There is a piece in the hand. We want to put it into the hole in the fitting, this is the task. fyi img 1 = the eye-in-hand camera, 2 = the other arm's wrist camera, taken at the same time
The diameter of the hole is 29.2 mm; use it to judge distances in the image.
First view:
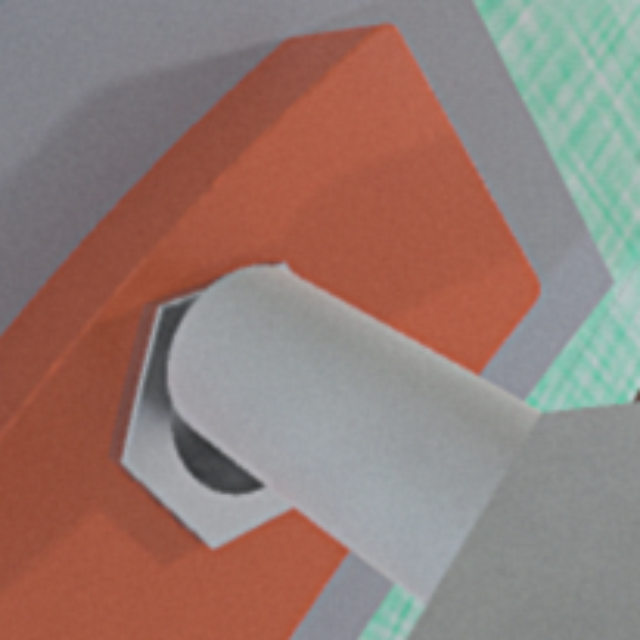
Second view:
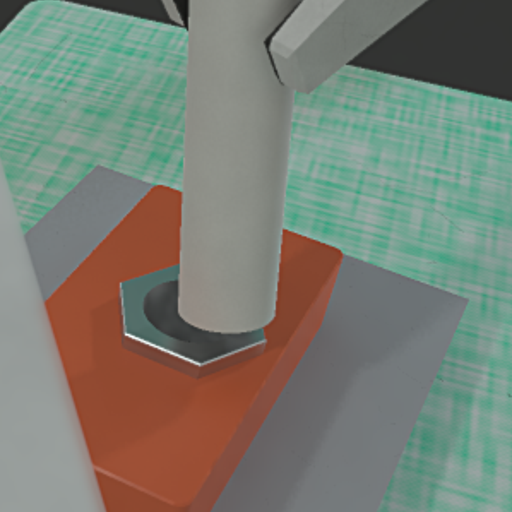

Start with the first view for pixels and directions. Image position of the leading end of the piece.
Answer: (244, 352)

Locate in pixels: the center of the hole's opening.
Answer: (247, 406)

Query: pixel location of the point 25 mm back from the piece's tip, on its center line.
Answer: (340, 415)

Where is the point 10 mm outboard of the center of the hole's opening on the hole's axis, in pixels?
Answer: (281, 416)

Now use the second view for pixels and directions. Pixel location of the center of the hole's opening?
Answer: (191, 310)

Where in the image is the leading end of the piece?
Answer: (226, 310)

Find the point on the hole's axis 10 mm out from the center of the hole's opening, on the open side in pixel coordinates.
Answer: (197, 283)

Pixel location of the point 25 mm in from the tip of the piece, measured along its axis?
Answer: (231, 228)

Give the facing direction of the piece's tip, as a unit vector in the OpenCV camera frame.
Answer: [0.02, 0.85, 0.52]

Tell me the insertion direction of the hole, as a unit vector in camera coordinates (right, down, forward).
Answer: [-0.08, 0.72, 0.69]

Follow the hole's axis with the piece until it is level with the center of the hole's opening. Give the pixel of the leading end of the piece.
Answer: (221, 329)

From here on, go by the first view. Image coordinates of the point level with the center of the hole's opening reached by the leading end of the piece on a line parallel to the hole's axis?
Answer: (220, 347)

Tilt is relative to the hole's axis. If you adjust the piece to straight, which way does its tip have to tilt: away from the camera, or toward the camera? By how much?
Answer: Away from the camera, 6 degrees

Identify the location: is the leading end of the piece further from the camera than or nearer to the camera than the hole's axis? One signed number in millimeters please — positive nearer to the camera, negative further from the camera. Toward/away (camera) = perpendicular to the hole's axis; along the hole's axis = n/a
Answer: 8

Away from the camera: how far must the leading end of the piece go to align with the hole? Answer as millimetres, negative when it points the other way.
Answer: 8

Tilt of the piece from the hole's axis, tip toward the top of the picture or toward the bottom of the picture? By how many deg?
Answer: Up, 12°

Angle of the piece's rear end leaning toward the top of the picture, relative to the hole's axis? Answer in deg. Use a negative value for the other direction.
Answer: -12

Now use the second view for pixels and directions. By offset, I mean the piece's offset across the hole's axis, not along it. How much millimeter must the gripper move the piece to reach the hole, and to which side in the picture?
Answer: 10 mm to the left

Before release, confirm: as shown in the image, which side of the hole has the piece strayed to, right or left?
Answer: Right
